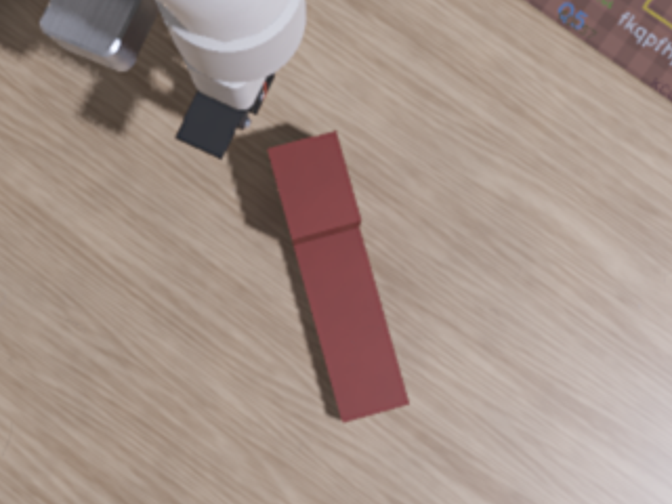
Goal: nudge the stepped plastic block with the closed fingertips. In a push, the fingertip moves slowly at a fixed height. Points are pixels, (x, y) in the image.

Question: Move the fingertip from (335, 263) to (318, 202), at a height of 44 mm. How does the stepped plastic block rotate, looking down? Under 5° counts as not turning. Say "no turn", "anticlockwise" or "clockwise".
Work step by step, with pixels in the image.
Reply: In the image, it goes mostly up.
The center of mass is at (329, 245). Projected to the push's height, it's at (329, 240).
The push's line passes through the center of mass.
Pushing up, through the center of mass, slides it with almost no turn.
Answer: no turn
